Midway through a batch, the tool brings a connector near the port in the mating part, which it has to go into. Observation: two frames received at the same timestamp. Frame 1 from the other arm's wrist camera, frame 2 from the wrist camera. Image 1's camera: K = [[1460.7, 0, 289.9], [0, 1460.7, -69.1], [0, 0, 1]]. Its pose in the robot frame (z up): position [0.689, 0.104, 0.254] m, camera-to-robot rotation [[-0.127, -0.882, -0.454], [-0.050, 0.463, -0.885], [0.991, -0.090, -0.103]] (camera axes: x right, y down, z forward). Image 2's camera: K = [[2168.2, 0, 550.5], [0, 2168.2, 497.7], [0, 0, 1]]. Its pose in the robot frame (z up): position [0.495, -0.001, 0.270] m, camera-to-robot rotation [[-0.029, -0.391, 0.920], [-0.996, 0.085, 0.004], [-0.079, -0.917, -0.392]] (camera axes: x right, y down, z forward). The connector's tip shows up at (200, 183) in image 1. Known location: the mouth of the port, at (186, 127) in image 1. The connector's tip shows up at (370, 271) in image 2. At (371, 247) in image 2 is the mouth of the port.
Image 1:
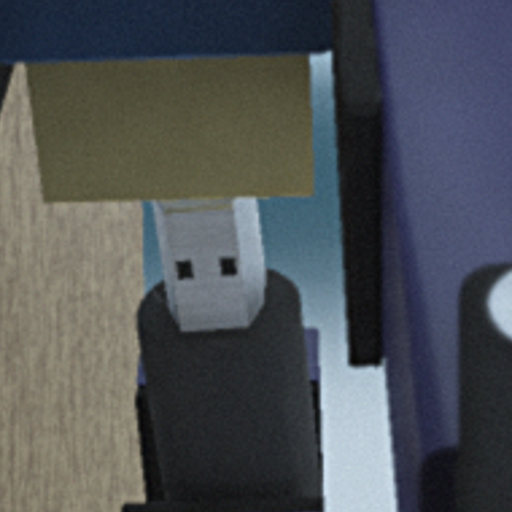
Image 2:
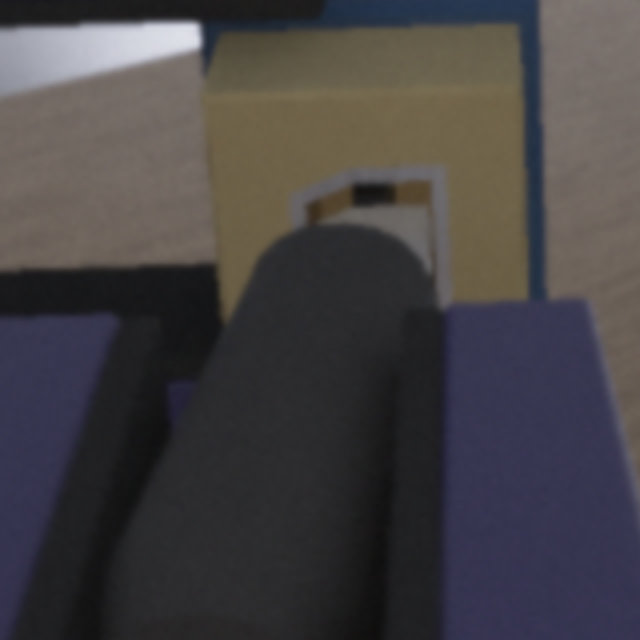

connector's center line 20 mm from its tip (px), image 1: (228, 378)
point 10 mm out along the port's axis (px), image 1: (194, 227)
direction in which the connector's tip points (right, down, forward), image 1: [-0.09, -0.91, -0.40]
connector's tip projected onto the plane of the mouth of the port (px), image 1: (196, 125)
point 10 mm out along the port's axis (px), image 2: (365, 312)
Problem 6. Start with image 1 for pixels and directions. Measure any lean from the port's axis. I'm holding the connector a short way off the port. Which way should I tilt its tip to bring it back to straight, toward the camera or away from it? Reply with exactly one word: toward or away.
toward
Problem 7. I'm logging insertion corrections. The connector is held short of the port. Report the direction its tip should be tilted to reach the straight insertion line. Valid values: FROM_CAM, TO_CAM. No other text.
TO_CAM
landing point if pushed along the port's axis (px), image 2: (373, 235)
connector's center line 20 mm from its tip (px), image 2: (327, 399)
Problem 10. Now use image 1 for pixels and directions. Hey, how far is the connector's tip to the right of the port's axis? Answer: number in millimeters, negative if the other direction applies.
0.8
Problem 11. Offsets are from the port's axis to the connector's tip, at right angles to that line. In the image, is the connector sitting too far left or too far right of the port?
Right
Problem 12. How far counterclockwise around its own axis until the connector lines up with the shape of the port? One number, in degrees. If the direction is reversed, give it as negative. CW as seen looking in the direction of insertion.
0
